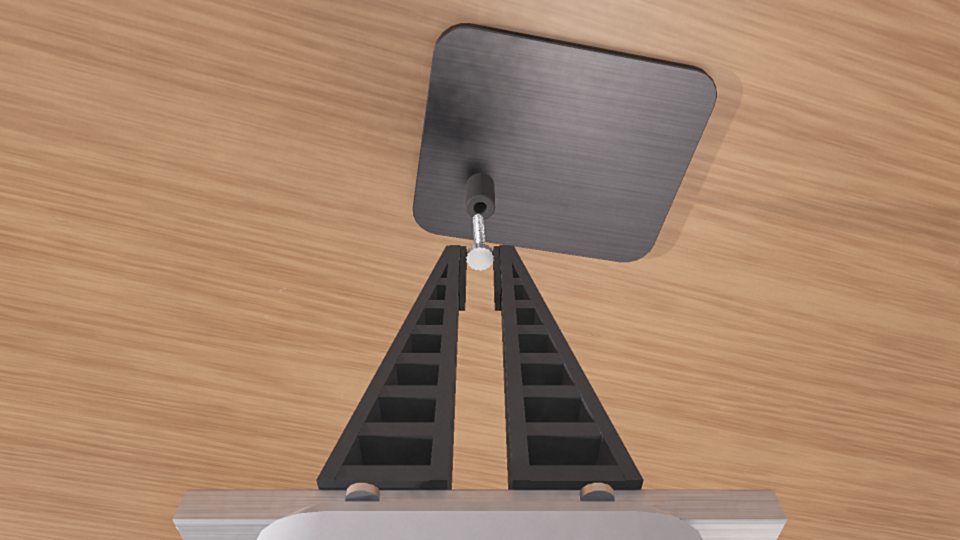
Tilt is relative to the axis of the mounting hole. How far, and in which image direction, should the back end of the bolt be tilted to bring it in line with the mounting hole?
2° to the left

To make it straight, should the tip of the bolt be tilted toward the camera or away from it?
The tip should be tilted 2° toward the camera.

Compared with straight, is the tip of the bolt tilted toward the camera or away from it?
The tip is tilted 2° away from the camera.

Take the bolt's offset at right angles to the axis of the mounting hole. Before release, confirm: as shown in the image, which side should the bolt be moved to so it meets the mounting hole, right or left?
Right

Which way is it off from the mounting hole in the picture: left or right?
Left

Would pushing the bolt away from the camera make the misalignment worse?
No

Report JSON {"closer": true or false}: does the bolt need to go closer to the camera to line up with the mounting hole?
{"closer": false}
